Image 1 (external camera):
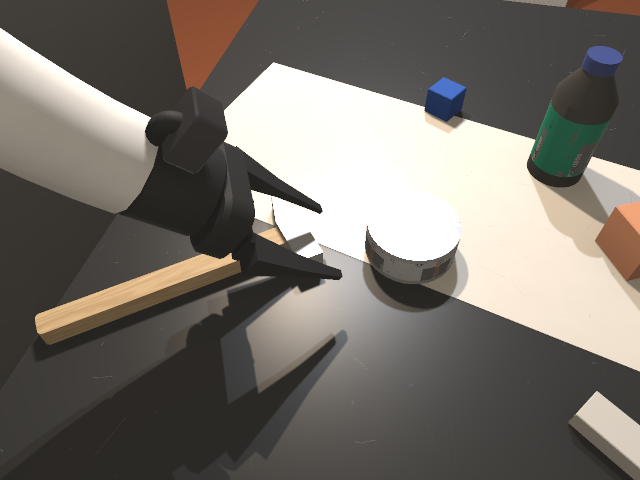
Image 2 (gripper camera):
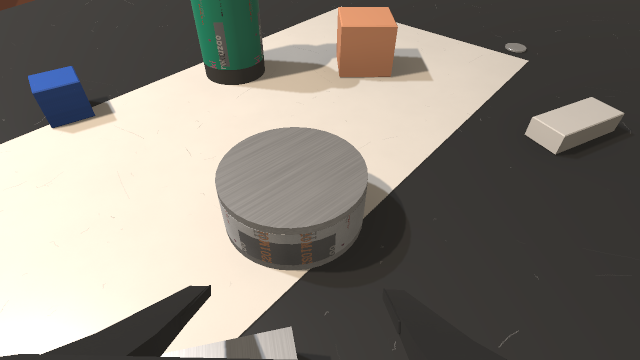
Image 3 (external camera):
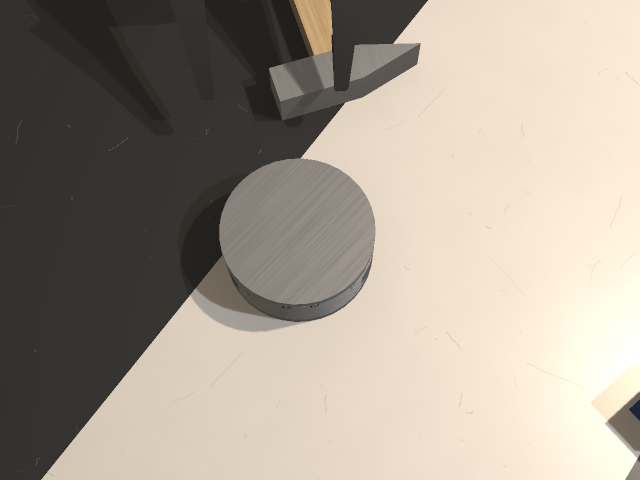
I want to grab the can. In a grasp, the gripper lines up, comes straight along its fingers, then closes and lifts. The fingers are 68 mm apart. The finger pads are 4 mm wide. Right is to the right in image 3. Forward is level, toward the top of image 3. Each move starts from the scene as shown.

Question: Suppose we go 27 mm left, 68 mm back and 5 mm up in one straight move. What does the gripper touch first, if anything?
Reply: Nothing

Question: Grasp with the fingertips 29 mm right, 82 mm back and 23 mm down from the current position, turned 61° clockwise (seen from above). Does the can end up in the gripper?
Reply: No
